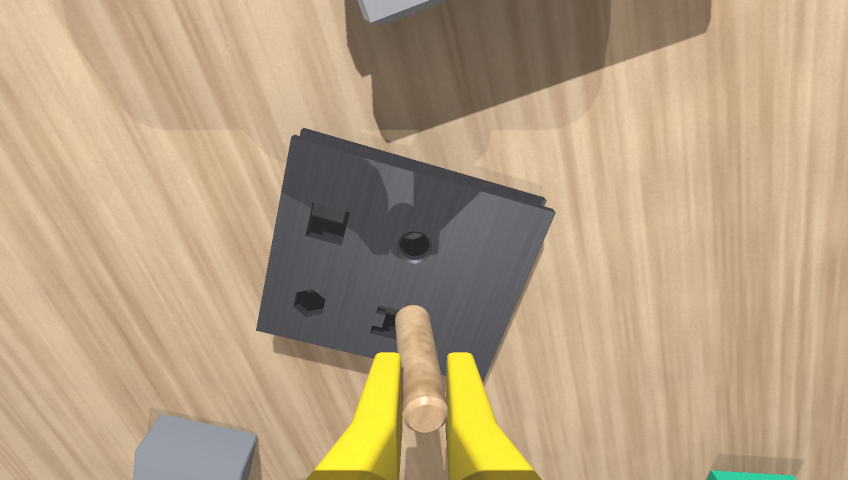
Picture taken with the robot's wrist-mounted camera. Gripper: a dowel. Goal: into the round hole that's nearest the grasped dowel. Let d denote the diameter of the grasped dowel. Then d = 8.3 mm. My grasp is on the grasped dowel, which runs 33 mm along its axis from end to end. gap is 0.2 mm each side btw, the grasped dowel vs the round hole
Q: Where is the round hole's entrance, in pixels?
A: x=414, y=247
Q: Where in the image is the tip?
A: x=412, y=318
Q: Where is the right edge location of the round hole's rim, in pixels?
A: x=429, y=248
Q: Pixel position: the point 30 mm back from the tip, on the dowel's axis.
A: x=424, y=407
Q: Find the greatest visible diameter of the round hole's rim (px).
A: 30 px
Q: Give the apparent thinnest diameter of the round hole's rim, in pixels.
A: 27 px
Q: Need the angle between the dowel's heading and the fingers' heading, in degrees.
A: 7 deg
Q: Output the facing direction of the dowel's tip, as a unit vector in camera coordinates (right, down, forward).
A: [-0.10, -0.39, 0.92]
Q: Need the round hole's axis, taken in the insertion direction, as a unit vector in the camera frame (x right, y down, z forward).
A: [0.00, -0.39, 0.92]
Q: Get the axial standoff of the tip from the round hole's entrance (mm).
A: 26.5 mm
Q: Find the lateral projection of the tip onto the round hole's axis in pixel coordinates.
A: x=412, y=293
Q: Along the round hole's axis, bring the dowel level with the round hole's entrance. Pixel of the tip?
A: x=414, y=268
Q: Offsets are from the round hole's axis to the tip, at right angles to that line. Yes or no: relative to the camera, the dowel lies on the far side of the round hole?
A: Yes
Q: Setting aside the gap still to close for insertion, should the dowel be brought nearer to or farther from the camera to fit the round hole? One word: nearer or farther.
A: nearer
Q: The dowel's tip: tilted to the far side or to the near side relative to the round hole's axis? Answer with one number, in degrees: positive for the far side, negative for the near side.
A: 0
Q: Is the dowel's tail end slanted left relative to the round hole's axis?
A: No
